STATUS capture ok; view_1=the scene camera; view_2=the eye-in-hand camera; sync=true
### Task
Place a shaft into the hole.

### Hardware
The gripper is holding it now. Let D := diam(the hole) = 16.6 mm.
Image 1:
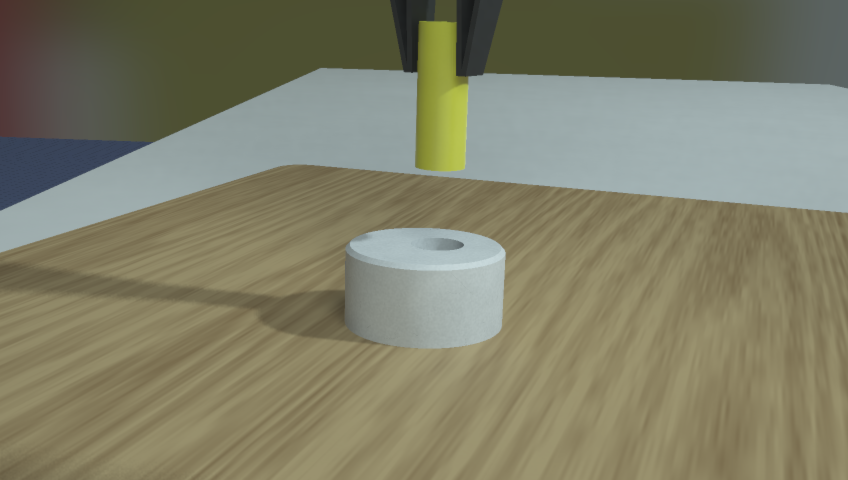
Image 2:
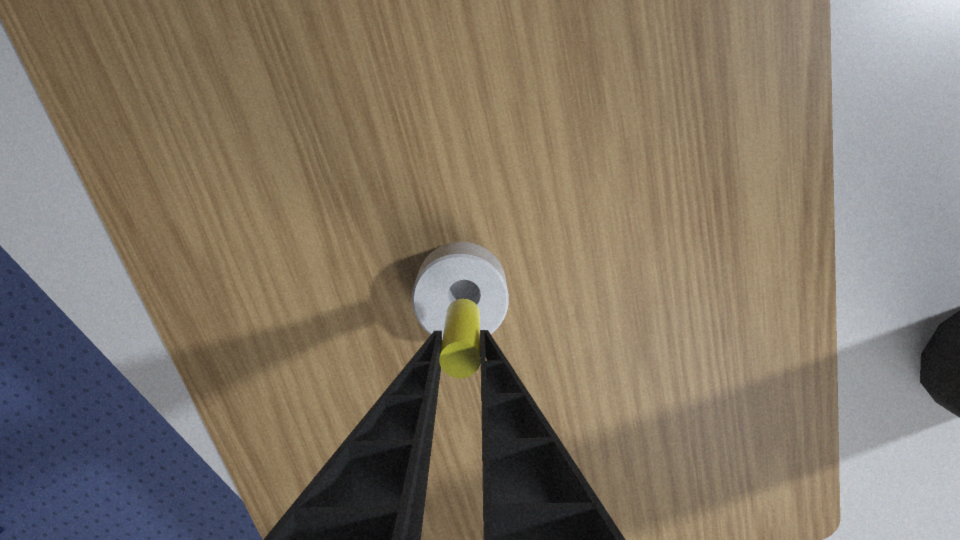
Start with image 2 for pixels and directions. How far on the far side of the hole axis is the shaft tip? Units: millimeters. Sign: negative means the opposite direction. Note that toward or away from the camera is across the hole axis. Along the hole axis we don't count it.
0.1
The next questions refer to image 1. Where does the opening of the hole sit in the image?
[437, 244]
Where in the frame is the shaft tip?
[439, 167]
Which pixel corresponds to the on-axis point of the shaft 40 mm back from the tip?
[444, 32]
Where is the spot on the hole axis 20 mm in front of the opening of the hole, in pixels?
[439, 180]
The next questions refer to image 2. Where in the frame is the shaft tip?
[463, 314]
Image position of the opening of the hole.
[464, 295]
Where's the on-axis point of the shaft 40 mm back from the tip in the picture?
[460, 356]
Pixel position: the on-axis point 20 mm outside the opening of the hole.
[463, 310]
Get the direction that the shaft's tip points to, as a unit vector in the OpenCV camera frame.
[-0.01, -0.31, 0.95]
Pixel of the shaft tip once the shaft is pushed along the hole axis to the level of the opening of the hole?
[464, 295]
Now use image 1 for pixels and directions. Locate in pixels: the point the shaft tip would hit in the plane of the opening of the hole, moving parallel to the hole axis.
[437, 244]
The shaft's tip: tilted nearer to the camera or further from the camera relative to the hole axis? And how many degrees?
0 degrees
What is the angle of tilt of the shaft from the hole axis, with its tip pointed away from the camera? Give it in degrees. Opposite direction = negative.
0
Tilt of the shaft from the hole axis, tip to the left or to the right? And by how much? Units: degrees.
0 degrees
